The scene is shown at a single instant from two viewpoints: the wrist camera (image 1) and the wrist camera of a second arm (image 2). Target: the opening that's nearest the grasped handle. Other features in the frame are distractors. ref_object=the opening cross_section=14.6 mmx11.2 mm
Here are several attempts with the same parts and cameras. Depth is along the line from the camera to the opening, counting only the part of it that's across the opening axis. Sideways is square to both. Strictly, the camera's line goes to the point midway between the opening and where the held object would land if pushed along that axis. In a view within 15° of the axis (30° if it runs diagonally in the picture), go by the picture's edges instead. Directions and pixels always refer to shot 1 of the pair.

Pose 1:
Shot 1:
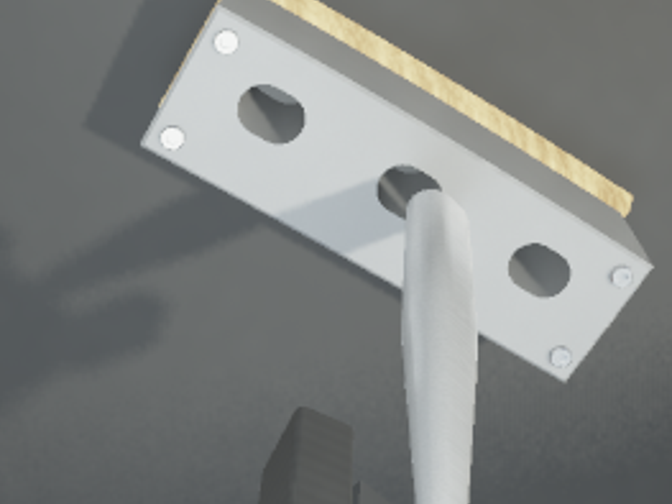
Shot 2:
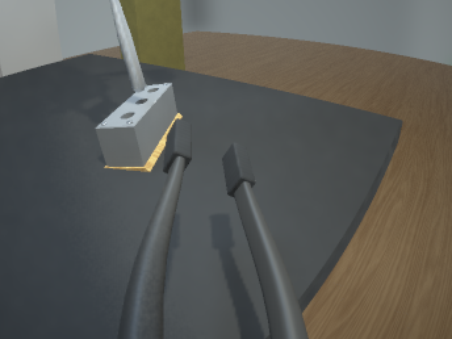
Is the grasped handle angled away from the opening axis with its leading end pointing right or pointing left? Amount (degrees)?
right, 3.5 deg
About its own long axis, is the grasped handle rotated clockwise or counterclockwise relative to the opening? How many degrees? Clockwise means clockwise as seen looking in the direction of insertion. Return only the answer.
clockwise, 12.9 deg
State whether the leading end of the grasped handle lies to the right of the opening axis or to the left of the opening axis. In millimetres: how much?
right, 5 mm
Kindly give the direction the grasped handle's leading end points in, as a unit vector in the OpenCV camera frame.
[0.05, -0.55, 0.83]

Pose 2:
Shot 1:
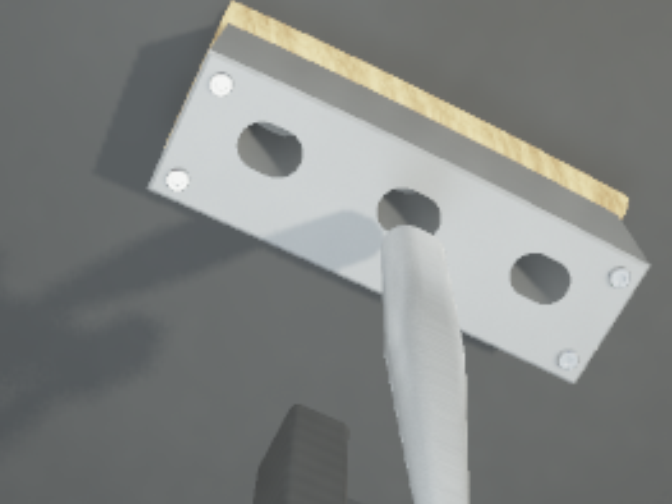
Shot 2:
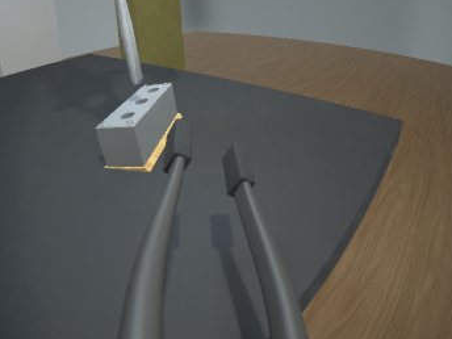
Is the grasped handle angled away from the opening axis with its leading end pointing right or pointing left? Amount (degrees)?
right, 0.1 deg
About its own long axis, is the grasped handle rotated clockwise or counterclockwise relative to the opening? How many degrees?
0.0 deg
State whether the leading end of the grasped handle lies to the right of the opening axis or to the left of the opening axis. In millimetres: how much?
0 mm
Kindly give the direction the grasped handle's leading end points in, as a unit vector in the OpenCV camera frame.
[0.00, -0.47, 0.88]

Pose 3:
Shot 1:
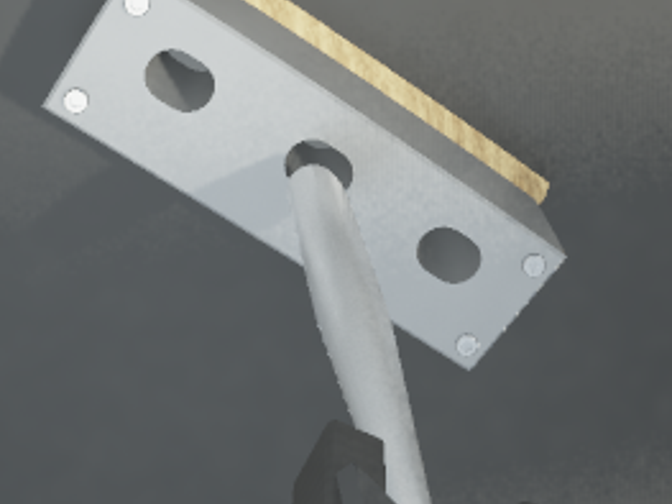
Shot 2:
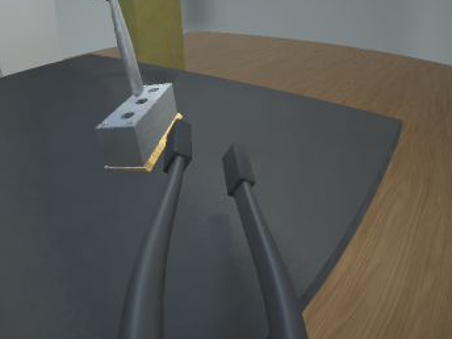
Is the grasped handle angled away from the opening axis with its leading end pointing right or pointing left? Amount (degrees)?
left, 6.0 deg
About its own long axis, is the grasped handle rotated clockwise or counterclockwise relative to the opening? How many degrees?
clockwise, 17.9 deg
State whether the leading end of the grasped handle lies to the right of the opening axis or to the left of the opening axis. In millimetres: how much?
left, 1 mm
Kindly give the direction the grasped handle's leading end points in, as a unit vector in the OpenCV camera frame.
[-0.16, -0.57, 0.81]

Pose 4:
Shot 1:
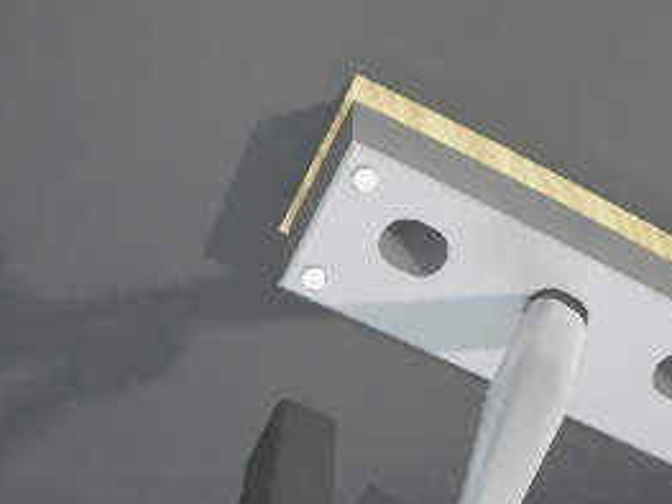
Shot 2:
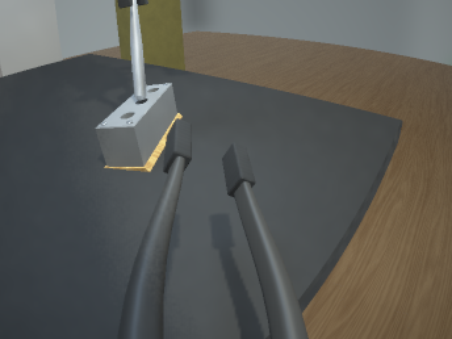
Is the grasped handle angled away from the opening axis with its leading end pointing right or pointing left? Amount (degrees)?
right, 11.3 deg
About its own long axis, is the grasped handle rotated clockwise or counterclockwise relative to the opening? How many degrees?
0.0 deg
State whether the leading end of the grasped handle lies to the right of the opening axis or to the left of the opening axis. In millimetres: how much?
0 mm
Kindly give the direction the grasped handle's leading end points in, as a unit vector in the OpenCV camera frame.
[0.27, -0.34, 0.90]

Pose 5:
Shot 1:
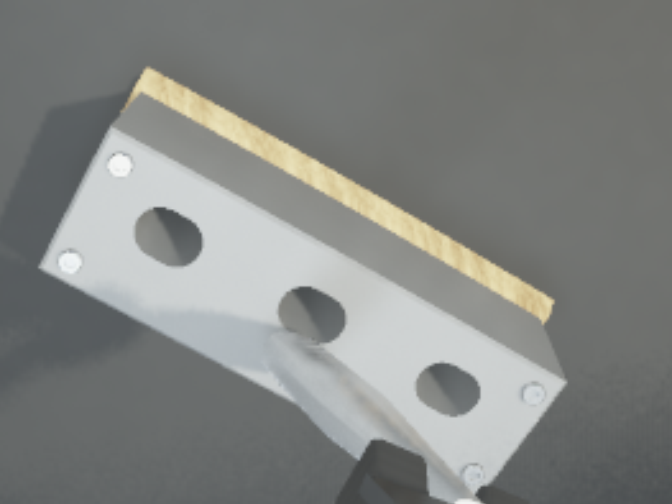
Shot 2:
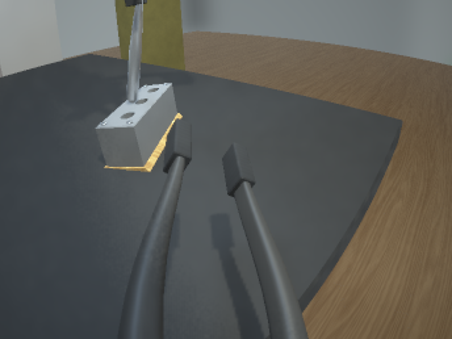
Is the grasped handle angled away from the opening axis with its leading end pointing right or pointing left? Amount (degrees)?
left, 13.8 deg
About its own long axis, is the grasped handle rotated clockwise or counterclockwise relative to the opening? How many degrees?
counterclockwise, 4.8 deg
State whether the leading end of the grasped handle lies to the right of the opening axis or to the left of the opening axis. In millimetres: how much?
left, 4 mm
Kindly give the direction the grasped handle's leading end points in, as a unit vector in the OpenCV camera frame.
[-0.28, -0.23, 0.93]
